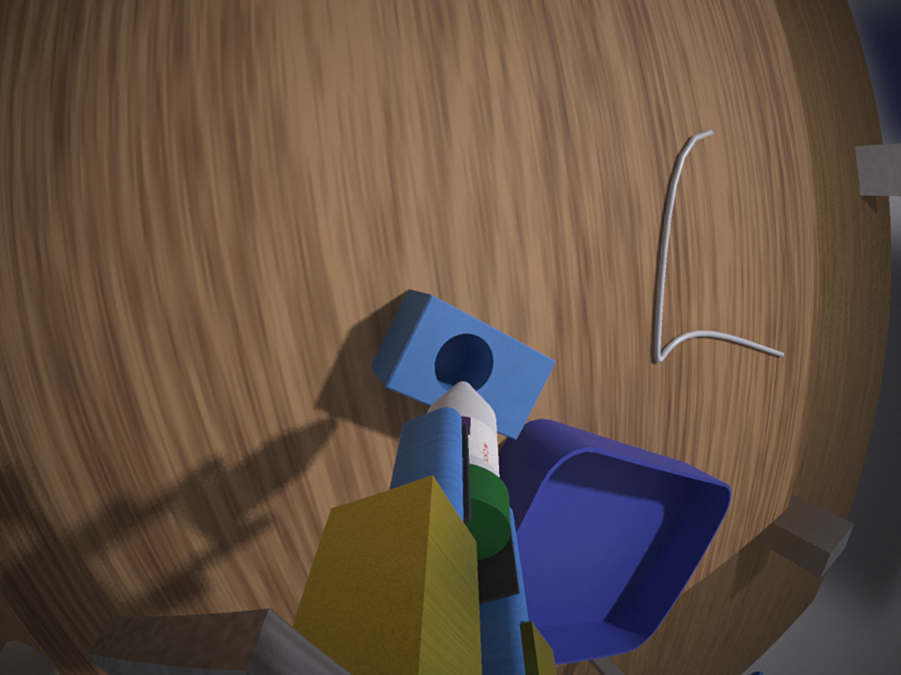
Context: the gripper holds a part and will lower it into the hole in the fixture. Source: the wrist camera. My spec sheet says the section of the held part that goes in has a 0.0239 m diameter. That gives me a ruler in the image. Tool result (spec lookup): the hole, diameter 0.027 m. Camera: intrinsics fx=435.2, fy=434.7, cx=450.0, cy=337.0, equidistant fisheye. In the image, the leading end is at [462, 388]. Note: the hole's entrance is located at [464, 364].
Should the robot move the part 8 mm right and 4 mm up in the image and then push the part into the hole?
Not yet. Swing the part's tail end 22° right and 16° up in the image, pivoting on its leading end. Then make that move, and push it straight in.
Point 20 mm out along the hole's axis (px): [484, 376]
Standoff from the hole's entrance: 19 mm
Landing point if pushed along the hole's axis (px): [446, 375]
